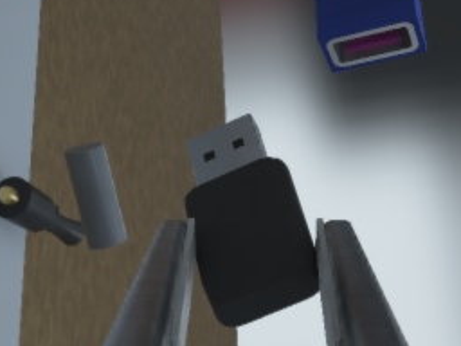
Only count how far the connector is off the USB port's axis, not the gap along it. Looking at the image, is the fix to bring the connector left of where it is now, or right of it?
The fix is to bring it right.

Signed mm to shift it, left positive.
-25.8 mm

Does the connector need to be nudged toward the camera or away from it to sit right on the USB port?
Toward it

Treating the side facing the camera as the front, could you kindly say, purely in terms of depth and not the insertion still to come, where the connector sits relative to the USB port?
Behind it

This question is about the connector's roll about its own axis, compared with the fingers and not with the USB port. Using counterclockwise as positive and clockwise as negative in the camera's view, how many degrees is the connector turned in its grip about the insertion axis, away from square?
+21.6°

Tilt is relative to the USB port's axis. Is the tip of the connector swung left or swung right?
It's swung left.

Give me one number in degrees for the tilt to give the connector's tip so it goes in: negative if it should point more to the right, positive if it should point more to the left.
-13.6°

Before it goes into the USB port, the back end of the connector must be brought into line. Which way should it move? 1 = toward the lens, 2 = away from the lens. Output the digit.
2
